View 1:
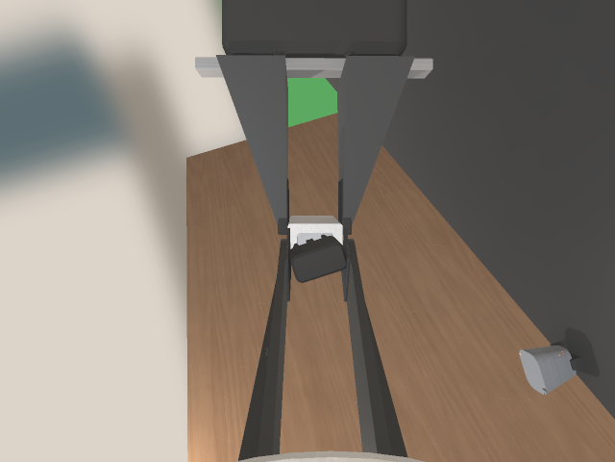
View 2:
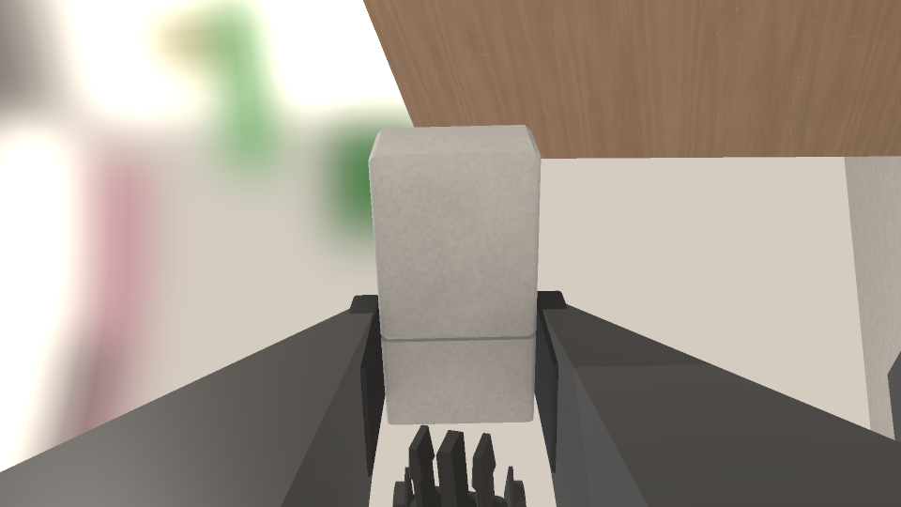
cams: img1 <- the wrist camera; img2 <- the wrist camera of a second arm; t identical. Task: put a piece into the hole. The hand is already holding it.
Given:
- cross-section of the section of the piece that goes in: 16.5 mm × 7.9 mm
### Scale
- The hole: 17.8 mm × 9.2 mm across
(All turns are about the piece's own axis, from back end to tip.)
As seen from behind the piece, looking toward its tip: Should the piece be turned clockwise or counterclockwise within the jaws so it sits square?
clockwise

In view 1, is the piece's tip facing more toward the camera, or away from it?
away
